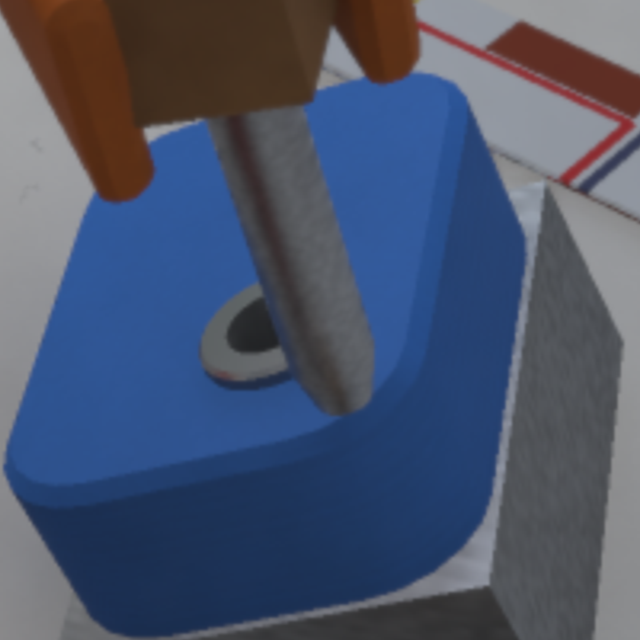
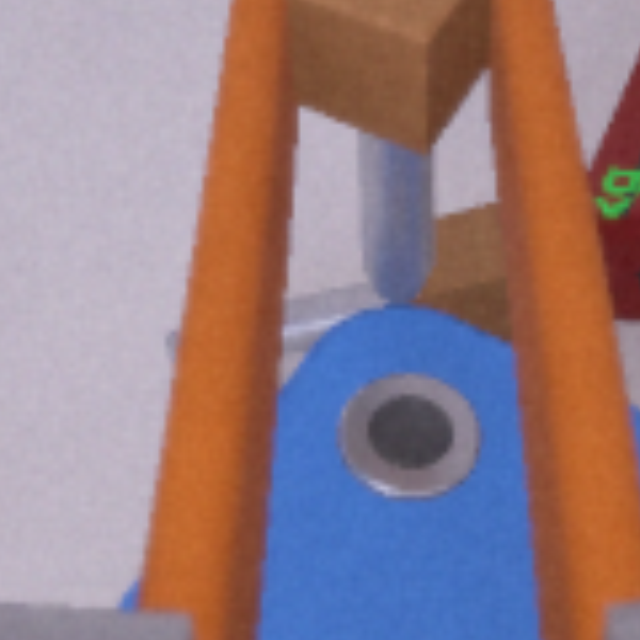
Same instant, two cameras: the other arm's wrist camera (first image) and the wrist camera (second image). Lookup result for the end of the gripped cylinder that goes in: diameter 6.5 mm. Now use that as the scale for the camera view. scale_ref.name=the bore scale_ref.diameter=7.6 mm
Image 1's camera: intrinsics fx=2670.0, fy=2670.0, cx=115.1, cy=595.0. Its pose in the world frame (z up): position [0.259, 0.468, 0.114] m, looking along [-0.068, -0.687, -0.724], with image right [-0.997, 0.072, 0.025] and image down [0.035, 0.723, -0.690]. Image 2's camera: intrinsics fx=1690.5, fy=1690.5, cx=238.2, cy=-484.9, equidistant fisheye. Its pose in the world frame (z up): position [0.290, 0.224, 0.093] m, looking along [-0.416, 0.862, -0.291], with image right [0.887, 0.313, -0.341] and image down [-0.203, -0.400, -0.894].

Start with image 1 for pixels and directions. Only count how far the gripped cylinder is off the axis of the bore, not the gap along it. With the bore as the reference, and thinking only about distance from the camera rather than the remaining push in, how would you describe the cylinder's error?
Closer to the camera than the target
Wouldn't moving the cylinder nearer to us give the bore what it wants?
No
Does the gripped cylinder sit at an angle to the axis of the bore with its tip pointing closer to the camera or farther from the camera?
farther
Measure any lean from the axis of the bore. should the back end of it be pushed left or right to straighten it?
left
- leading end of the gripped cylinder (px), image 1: (344, 396)
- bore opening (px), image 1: (270, 321)
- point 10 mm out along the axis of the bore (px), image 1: (219, 222)
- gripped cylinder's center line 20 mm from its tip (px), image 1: (274, 175)
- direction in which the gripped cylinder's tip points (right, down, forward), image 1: [0.29, 0.70, 0.65]
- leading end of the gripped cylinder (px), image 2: (398, 285)
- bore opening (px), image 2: (410, 431)
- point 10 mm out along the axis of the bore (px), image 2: (425, 380)
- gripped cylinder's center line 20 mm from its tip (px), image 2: (396, 152)
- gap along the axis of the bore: 0.9 mm
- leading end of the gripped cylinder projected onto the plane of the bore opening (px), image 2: (397, 290)
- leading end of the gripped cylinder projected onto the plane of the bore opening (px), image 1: (348, 405)
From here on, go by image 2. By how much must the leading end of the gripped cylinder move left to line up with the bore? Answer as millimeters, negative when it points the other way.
-4.4
